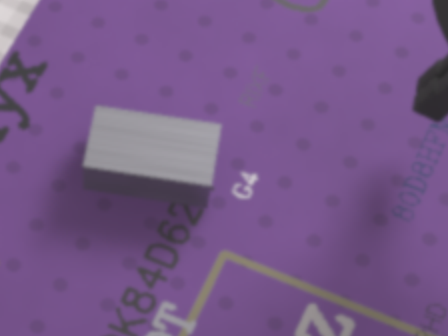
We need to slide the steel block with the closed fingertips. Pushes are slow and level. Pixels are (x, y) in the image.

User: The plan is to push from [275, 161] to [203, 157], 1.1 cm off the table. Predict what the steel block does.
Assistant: It slides along with almost no turn.
